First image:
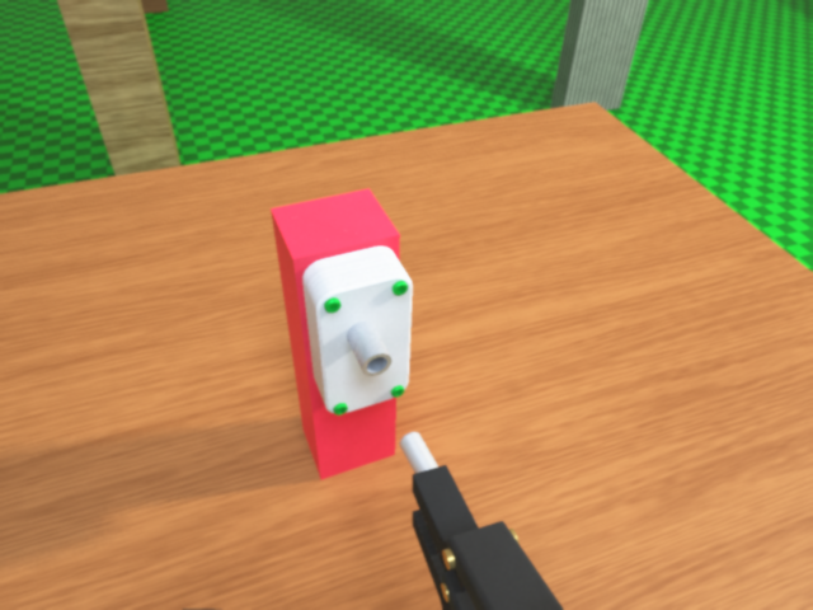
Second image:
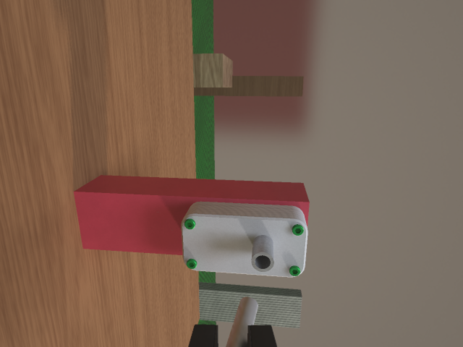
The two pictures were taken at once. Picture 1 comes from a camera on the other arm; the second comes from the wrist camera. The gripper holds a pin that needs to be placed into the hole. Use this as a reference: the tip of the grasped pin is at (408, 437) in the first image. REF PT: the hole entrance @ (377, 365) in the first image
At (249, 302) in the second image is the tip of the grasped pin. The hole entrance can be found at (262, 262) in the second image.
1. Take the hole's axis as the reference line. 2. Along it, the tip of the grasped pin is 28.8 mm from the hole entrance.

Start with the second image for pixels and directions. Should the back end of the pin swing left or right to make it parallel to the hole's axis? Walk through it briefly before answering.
Tip at (249, 302)
20 mm back along its center line: (237, 346)
If it were straight, that would be at (245, 343)
The difference has a component of 8.6 px left
At about 2.93 px/mm, that's 8.6 / 2.93 = 2.9 mm
Its back end leans asin(2.9 / 20) = 8° that way, so its tip points right
Answer: right
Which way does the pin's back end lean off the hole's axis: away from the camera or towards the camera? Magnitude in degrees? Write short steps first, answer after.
If it were straight, the pin would be seen about 40° from end-on
It's seen about 47° from end-on
Its back end leans 47 - 40 = 7° away from the camera, so its tip points towards the camera
Answer: 7 degrees away
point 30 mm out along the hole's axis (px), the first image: (410, 431)
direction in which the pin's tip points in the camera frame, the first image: [-0.46, -0.71, 0.53]
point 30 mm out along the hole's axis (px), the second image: (261, 305)
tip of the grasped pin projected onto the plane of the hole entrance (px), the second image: (252, 261)
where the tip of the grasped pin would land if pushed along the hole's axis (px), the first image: (376, 374)
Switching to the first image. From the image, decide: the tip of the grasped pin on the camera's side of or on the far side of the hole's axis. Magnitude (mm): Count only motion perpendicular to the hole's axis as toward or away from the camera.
4.5 mm to the far side
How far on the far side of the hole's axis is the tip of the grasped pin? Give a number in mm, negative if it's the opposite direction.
4.5
